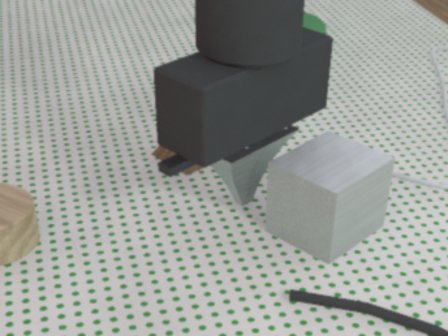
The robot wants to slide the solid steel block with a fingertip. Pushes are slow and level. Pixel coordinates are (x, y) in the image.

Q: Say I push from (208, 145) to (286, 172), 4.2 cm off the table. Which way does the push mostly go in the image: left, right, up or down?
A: right

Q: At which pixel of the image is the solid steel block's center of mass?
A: (328, 195)

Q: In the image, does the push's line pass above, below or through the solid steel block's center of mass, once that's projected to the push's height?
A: Below it

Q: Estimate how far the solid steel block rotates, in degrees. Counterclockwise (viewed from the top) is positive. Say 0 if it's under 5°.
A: 10
